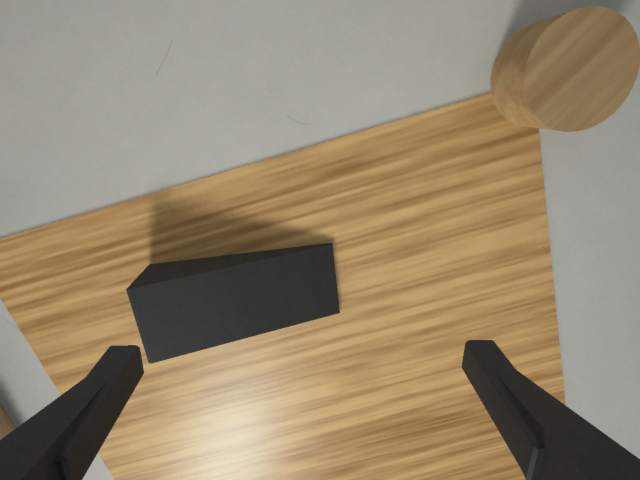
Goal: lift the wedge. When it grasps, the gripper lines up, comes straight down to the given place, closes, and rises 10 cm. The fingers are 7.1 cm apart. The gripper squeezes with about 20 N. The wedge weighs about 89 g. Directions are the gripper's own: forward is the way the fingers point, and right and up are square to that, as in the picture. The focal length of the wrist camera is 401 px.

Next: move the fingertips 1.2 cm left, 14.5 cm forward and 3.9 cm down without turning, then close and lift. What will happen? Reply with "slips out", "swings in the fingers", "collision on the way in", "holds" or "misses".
collision on the way in
